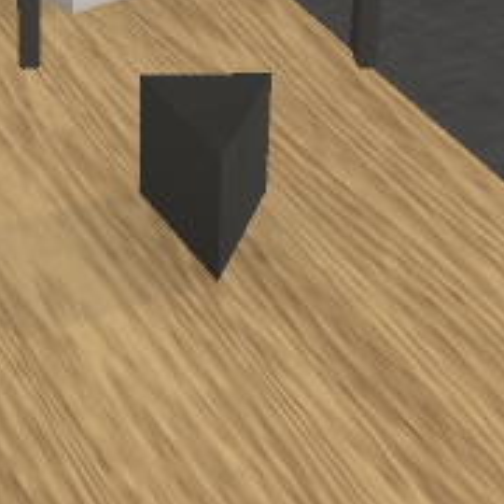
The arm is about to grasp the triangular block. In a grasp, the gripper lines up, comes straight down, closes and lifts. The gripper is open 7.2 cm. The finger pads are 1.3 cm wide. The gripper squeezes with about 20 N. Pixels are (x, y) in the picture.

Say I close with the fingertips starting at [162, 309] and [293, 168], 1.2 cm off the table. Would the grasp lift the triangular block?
No.
